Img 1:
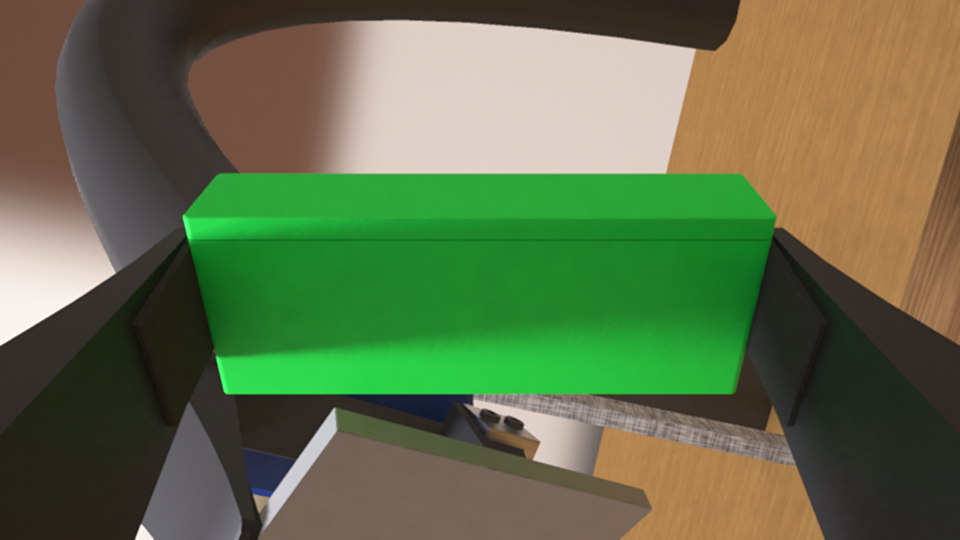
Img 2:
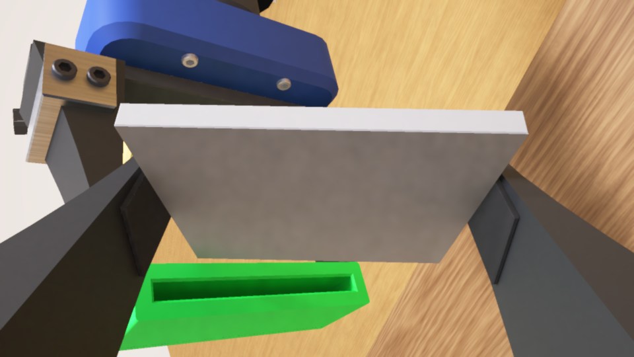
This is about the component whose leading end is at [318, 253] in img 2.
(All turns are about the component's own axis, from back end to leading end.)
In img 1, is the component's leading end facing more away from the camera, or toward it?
toward
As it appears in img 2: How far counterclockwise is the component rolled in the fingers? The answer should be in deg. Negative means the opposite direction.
0
